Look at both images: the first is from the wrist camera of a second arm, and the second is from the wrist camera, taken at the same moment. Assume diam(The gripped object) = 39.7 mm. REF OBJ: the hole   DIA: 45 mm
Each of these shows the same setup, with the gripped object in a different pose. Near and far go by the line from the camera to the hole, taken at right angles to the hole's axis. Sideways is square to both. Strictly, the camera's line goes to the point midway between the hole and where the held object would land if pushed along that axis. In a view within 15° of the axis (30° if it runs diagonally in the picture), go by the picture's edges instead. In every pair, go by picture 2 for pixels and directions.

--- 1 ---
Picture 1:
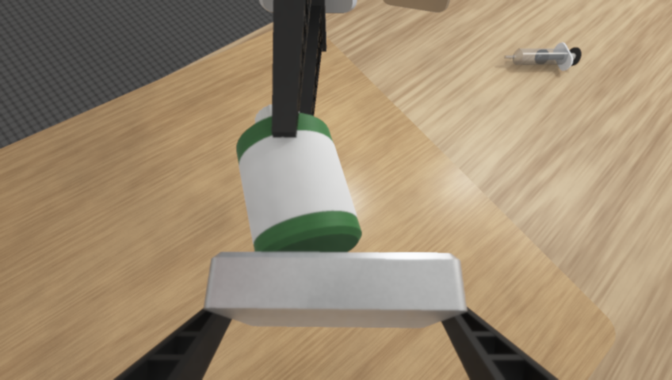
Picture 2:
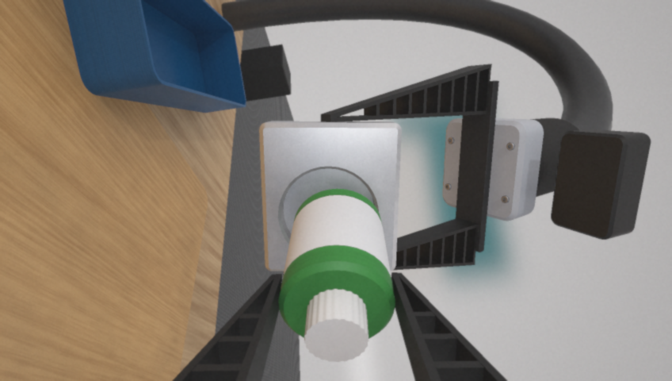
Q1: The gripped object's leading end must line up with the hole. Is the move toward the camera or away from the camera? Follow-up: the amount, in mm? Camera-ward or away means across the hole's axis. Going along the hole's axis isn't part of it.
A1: 2 mm toward
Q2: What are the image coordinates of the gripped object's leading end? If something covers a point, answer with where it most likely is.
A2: [337, 224]

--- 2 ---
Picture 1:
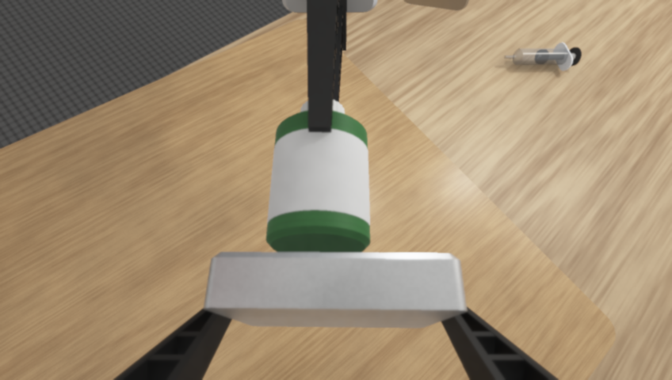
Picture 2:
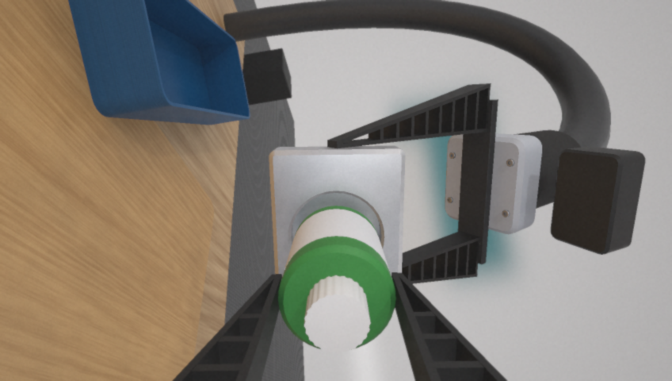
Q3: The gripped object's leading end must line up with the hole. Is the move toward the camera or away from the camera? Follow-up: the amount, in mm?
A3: 0 mm
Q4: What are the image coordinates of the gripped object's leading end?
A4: [336, 245]

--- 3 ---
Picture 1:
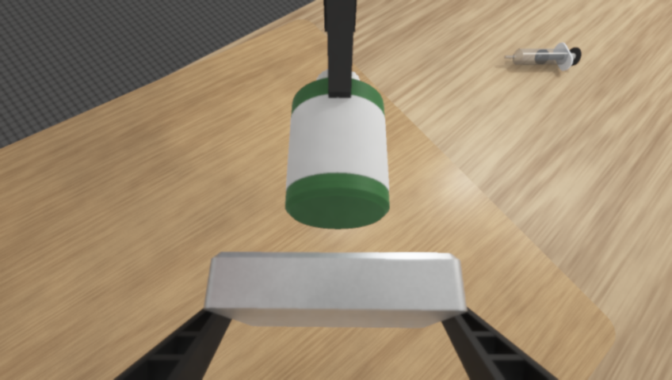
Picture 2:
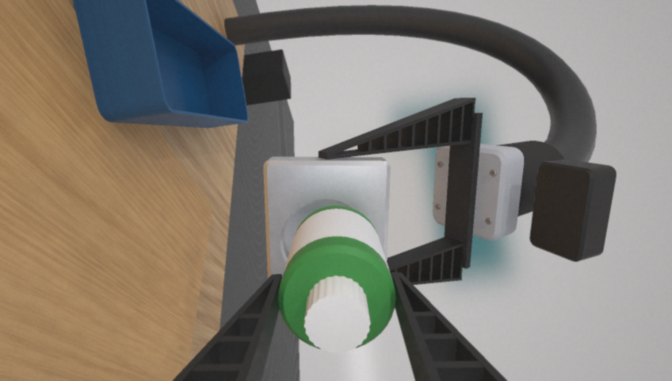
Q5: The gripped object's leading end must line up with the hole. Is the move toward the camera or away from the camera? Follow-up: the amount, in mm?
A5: 7 mm away
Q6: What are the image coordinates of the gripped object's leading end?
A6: [336, 245]

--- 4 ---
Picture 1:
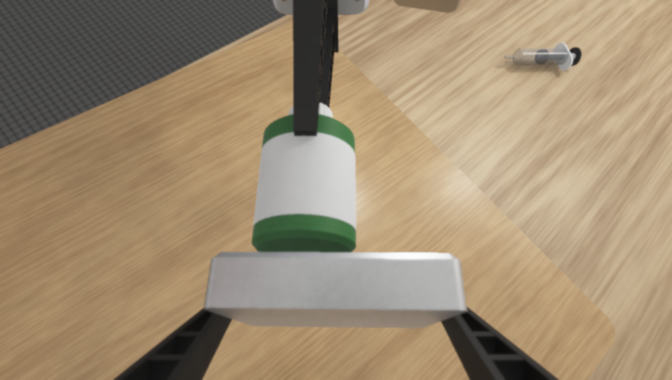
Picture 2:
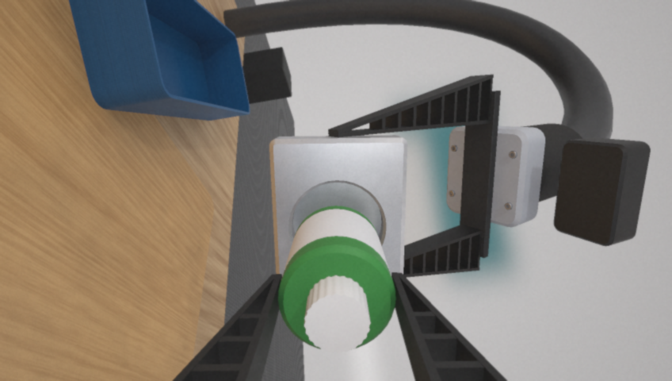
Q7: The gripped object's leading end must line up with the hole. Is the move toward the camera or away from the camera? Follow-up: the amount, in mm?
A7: 5 mm toward
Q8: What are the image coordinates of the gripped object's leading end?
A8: [336, 245]

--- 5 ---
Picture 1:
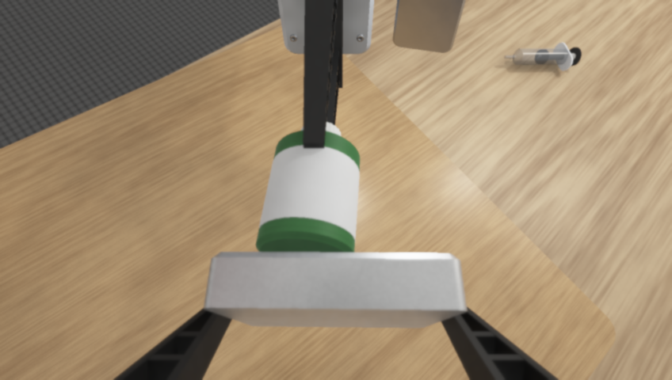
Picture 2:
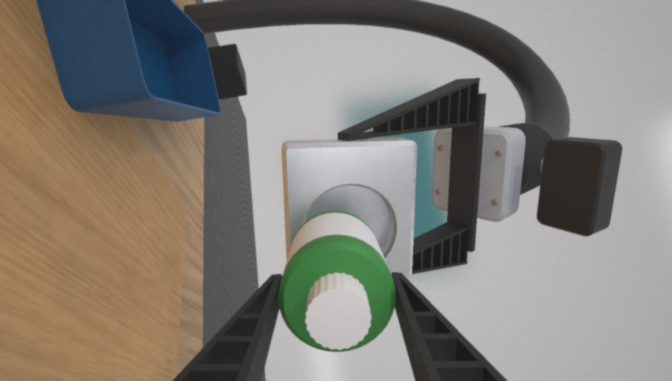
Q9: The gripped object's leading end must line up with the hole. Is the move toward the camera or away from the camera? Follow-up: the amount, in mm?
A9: 3 mm toward
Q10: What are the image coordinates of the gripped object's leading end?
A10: [334, 250]

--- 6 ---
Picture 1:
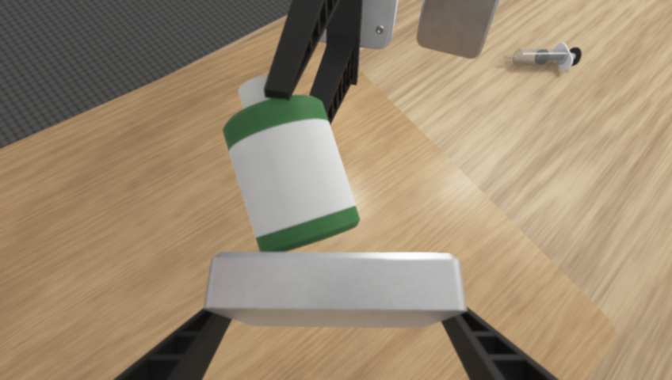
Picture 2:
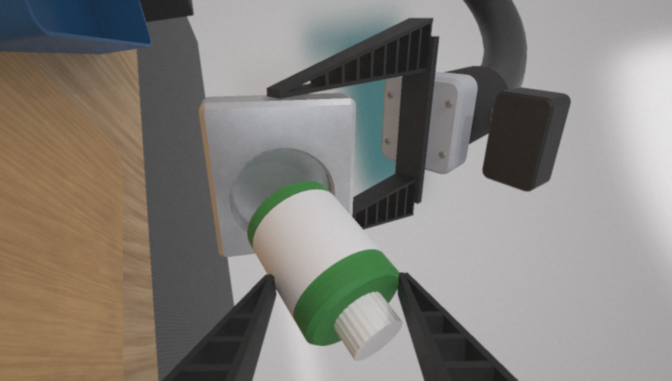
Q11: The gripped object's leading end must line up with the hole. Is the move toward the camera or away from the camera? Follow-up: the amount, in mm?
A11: 2 mm toward
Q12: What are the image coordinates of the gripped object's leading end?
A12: [289, 215]
